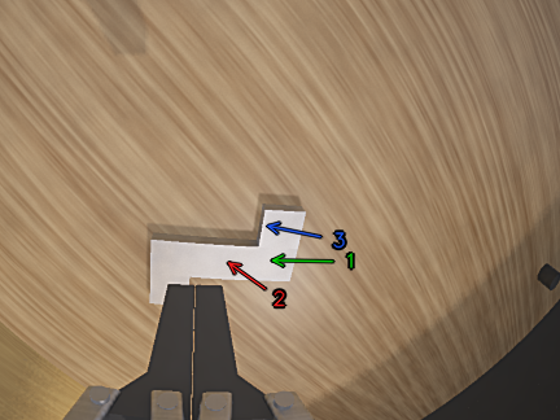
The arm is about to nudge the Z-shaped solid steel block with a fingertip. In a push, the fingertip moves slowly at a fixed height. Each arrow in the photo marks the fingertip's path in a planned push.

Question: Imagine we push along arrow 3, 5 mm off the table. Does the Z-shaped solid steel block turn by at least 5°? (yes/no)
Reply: yes
